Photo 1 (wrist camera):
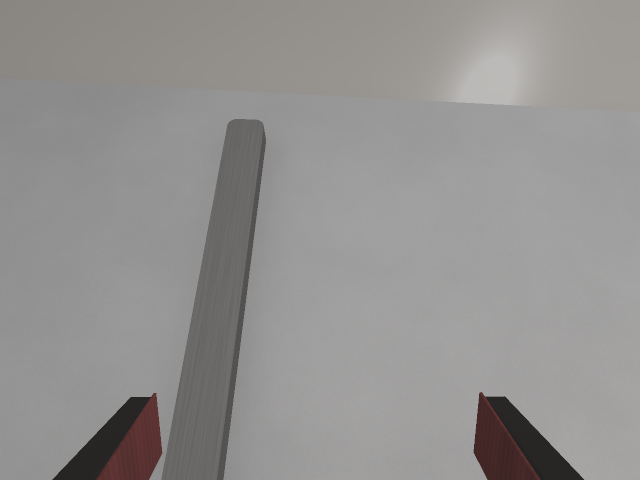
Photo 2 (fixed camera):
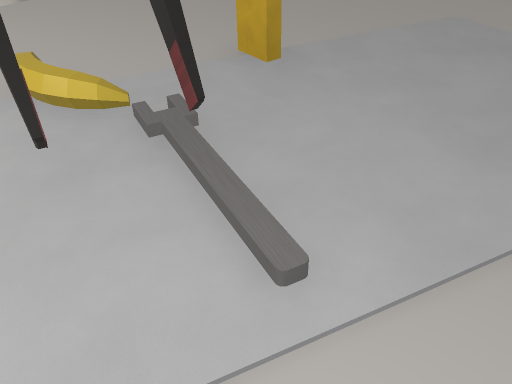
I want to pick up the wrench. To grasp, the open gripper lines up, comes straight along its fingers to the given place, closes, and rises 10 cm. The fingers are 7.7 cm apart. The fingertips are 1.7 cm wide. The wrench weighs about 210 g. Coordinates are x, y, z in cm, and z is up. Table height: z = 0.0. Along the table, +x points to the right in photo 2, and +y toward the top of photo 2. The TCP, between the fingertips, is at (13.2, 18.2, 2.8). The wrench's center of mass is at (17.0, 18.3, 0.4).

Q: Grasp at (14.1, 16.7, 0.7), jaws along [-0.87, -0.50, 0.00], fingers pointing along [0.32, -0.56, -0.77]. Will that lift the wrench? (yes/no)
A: no
